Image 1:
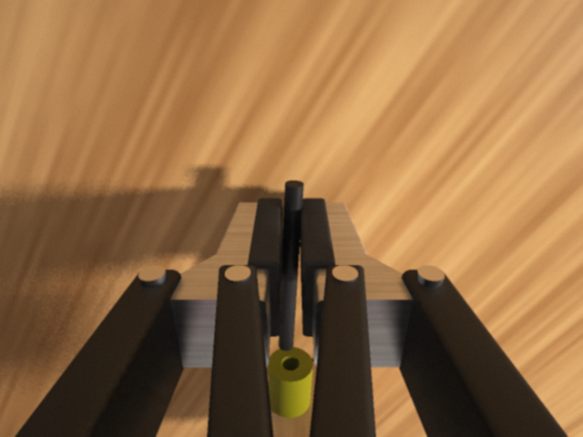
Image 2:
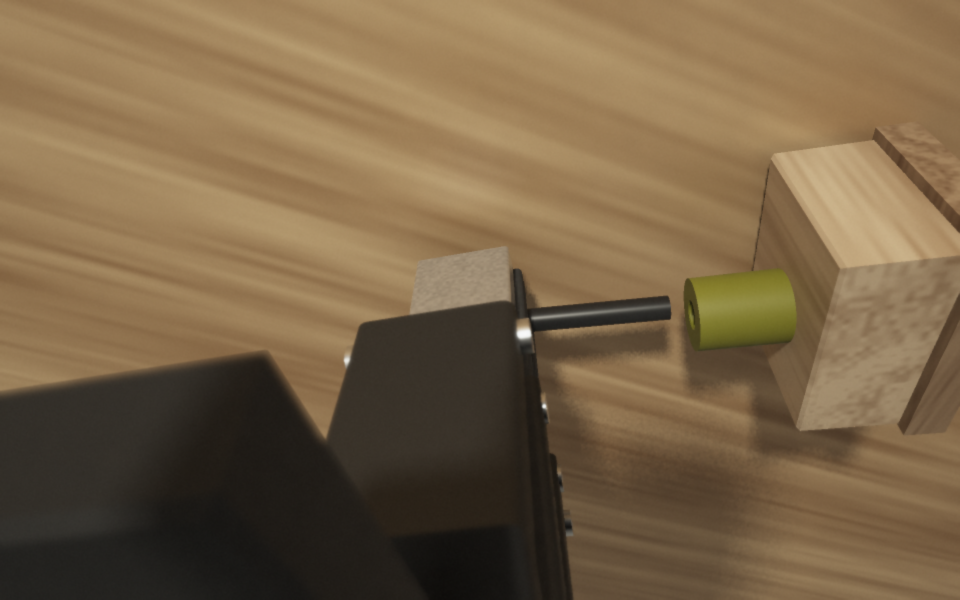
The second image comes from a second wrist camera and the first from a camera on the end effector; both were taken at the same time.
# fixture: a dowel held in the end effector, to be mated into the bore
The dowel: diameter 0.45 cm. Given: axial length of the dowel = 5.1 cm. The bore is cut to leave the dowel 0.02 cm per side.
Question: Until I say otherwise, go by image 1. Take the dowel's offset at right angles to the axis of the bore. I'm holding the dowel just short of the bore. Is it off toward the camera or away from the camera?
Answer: It's off away from the camera.
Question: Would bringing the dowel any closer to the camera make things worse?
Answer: No
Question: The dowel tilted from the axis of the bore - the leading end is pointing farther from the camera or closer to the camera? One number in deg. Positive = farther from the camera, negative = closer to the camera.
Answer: 0
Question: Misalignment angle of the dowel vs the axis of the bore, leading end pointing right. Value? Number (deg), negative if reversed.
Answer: -1
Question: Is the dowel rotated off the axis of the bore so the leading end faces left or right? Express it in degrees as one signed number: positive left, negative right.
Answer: 1
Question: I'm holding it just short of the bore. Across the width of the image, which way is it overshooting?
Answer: To the left.
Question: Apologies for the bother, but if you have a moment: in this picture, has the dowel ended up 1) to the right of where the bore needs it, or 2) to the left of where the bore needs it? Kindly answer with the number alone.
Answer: 2
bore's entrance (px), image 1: (290, 363)
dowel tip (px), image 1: (285, 345)
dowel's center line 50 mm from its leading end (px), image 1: (294, 188)
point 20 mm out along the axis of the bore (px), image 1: (292, 309)
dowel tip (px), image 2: (668, 307)
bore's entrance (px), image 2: (691, 314)
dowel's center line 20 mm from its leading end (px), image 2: (558, 317)
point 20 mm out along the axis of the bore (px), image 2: (577, 326)
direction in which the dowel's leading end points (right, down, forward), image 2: [0.99, -0.10, -0.13]
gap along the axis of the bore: 3 mm
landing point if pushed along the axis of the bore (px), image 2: (686, 305)
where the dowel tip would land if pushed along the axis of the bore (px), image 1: (285, 353)
